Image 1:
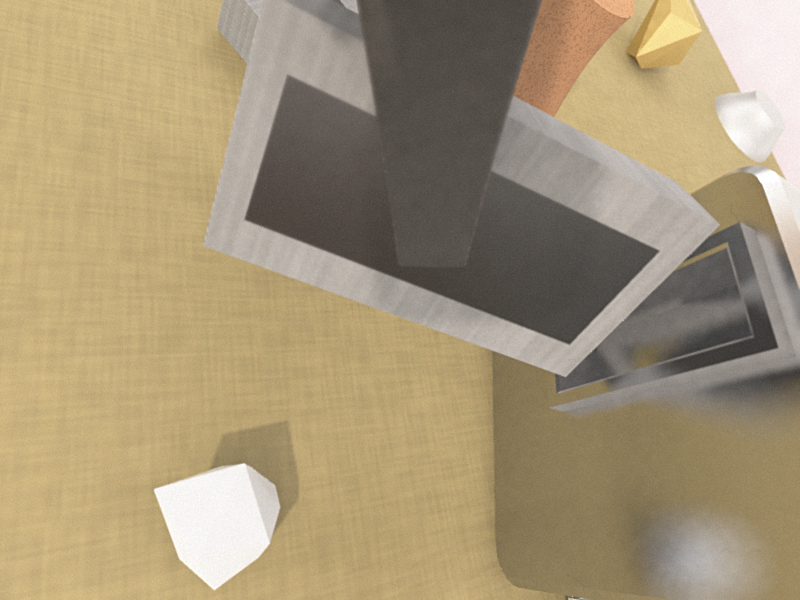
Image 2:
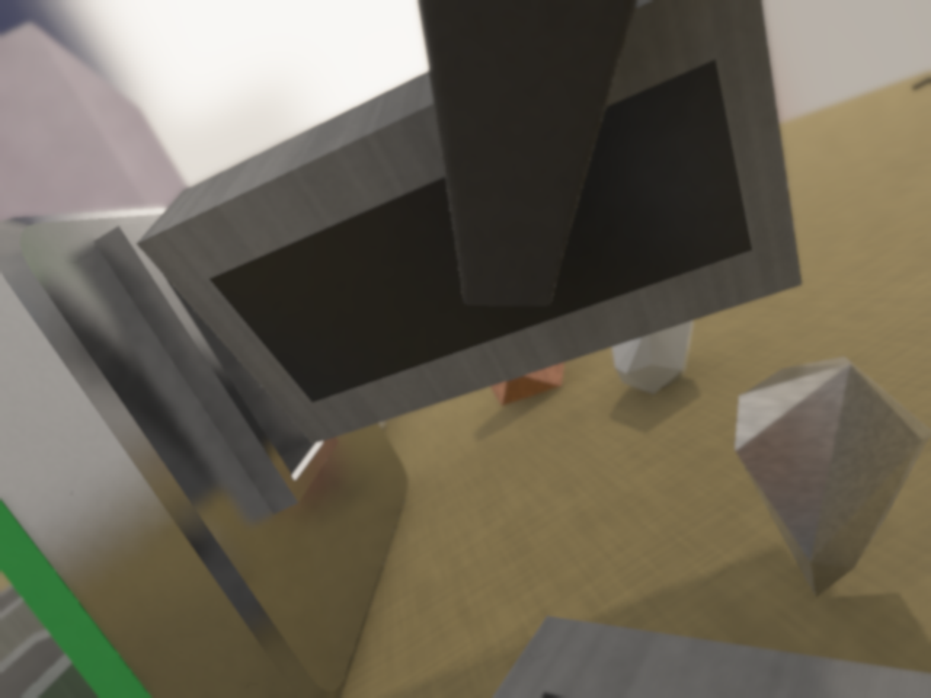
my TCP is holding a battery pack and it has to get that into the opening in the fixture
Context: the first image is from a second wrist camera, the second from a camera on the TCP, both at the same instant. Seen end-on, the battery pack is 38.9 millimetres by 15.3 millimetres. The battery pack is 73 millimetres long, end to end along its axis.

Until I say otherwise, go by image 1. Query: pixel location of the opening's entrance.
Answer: (630, 327)
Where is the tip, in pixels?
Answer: (618, 285)
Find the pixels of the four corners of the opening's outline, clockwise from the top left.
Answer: (552, 323), (724, 246), (749, 334), (558, 390)
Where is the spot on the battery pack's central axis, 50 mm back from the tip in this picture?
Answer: (380, 181)
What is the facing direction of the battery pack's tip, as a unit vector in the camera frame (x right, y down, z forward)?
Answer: [0.91, 0.34, 0.26]
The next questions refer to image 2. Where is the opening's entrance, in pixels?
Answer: (245, 350)
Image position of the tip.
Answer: (250, 324)
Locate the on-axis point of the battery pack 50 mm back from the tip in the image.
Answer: (572, 195)
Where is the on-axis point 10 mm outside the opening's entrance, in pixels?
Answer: (297, 322)
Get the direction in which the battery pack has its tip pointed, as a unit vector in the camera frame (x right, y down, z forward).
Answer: [-0.91, 0.32, 0.27]
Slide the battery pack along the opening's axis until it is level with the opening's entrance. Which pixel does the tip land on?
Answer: (217, 342)
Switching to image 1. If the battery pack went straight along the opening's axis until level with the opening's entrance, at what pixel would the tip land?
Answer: (640, 294)
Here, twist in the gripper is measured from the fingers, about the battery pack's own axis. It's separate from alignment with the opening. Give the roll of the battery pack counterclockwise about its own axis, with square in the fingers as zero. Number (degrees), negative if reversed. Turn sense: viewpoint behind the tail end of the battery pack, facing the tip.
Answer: 0
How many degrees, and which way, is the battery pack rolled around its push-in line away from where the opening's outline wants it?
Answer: 23° counterclockwise.
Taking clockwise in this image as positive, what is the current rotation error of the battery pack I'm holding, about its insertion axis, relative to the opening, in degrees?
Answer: -23°
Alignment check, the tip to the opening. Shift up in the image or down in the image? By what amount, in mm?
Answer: Down, 7 mm
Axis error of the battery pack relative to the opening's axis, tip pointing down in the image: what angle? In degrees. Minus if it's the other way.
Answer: 1
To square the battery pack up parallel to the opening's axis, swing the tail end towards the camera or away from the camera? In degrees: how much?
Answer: Towards, 9°
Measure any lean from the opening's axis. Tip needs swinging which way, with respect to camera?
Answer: Away from the camera.
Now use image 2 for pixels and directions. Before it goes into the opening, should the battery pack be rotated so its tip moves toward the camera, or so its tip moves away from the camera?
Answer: It should be rotated so its tip moves toward the camera.
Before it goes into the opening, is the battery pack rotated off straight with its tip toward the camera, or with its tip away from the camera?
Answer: It's rotated with its tip away from the camera.
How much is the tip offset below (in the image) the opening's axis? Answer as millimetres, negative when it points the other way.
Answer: -3
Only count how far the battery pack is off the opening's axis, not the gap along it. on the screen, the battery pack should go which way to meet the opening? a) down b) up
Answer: a
